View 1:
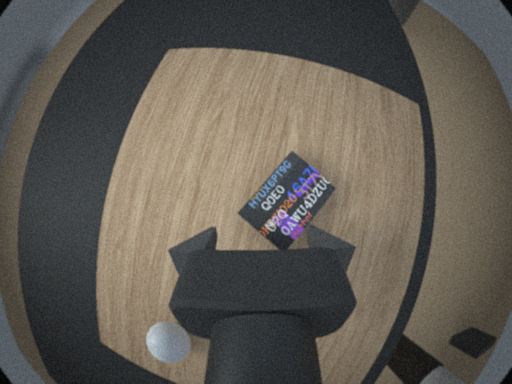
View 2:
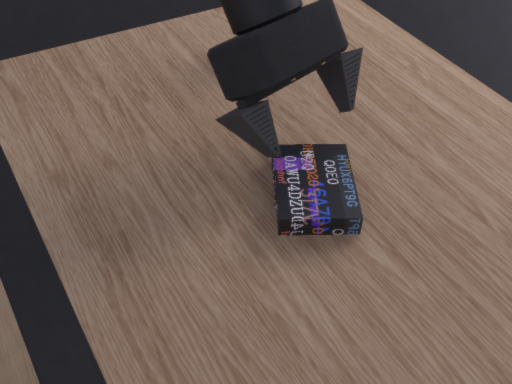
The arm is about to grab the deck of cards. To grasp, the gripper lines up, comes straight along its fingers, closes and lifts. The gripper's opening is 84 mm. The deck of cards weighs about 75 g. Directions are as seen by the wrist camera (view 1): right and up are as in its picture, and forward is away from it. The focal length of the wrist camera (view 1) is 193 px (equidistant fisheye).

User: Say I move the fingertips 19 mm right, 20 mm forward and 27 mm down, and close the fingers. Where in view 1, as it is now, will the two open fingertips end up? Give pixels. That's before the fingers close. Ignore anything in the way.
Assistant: (238, 253) and (317, 250)

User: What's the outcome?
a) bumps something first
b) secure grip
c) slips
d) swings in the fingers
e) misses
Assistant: c

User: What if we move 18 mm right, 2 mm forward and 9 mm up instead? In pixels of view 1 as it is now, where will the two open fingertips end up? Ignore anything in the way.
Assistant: (236, 222) and (324, 219)

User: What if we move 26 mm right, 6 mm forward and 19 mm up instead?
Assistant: (245, 211) and (330, 208)

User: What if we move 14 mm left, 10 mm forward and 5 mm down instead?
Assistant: (205, 233) and (290, 233)

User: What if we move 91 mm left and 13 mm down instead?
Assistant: (137, 239) and (209, 244)
